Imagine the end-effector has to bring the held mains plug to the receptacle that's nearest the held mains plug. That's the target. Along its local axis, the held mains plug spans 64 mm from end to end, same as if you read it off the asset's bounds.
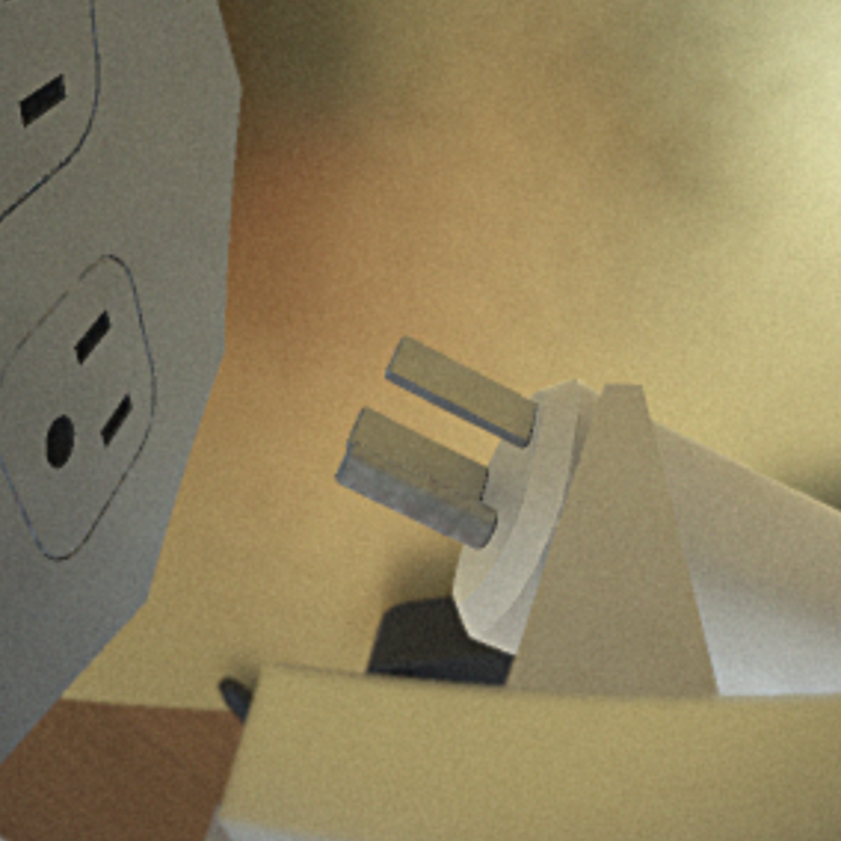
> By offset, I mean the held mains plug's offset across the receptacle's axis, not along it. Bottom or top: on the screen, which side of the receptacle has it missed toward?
top
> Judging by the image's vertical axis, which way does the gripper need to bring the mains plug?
Down
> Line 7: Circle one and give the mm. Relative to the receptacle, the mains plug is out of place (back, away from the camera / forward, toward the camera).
Back, away from the camera, 2.4 mm
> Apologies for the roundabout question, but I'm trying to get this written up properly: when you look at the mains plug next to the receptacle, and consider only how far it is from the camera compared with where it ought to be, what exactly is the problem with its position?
It's too far from the camera
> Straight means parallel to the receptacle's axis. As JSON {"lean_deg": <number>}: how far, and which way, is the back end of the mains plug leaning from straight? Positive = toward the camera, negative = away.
{"lean_deg": -17.9}
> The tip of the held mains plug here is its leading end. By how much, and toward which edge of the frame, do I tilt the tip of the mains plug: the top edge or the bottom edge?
17.3° toward the bottom edge
